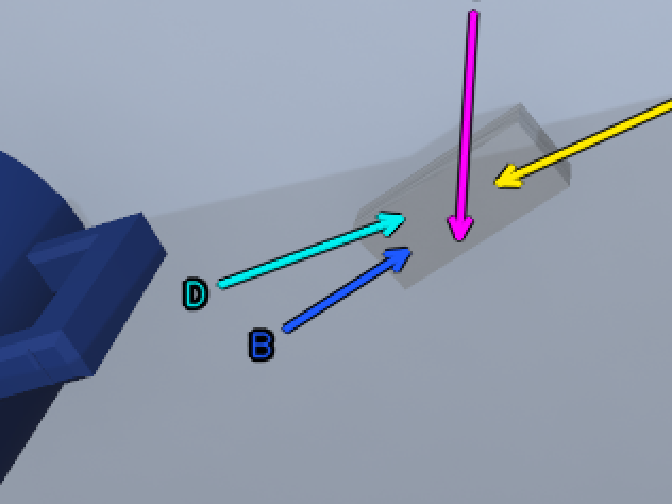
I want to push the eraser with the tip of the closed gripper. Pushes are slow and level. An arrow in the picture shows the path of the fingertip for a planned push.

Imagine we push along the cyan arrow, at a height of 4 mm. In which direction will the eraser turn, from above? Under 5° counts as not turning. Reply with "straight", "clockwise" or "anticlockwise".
straight
